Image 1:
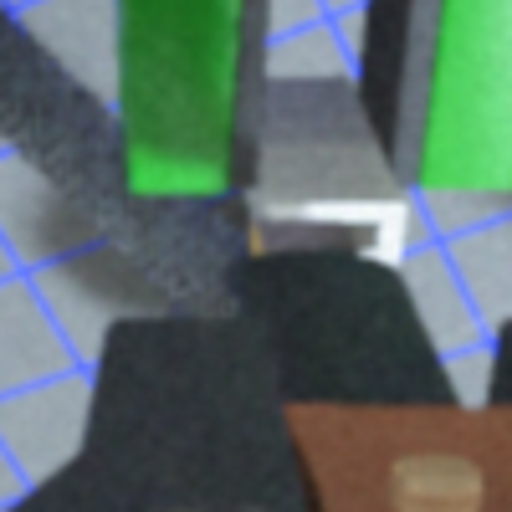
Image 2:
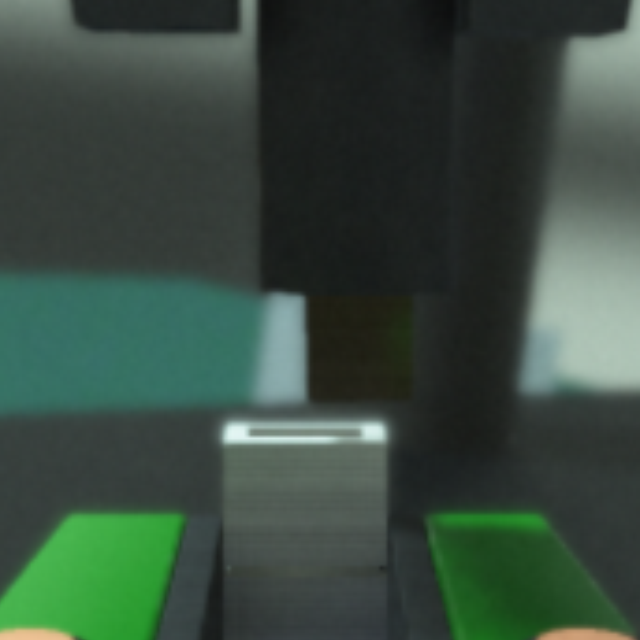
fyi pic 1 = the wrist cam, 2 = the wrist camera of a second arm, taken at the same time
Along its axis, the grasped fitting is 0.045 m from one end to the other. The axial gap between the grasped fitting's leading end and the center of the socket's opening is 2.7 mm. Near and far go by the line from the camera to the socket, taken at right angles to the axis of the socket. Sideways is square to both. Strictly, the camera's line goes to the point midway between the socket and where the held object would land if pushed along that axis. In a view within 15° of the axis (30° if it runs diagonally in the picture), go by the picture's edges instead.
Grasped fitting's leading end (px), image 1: [296, 229]
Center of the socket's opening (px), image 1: [333, 235]
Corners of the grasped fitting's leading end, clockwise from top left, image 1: [252, 216], [343, 217], [340, 242], [250, 241]
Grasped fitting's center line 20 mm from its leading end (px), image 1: [350, 376]
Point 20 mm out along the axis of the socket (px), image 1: [387, 389]
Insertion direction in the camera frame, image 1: [-0.01, -0.46, 0.89]
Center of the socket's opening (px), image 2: [305, 432]
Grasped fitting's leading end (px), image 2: [359, 398]
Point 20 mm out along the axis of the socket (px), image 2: [305, 132]
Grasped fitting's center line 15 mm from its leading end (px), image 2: [356, 170]
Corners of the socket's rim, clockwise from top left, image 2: [248, 428], [362, 428], [363, 436], [246, 436]
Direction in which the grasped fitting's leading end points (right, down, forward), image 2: [0.01, 1.00, 0.06]
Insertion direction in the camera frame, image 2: [0.00, 1.00, 0.02]
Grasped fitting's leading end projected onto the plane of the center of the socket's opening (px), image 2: [359, 439]
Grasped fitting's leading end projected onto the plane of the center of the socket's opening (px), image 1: [291, 211]
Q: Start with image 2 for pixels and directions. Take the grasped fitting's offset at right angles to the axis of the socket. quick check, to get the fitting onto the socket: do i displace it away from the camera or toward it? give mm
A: away from the camera, 2.2 mm
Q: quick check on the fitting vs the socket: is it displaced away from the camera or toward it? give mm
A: toward the camera, 2.2 mm
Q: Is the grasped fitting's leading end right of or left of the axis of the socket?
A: Right
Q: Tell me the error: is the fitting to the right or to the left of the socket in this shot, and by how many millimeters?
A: To the right, 3.6 millimeters
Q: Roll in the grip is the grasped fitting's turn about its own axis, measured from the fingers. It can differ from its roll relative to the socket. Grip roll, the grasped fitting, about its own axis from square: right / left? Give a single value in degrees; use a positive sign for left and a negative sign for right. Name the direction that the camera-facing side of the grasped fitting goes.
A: 2
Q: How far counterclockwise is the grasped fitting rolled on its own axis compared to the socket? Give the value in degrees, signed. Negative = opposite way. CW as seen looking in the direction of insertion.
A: -2
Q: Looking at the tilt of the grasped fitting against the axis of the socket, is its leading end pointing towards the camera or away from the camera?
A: Away
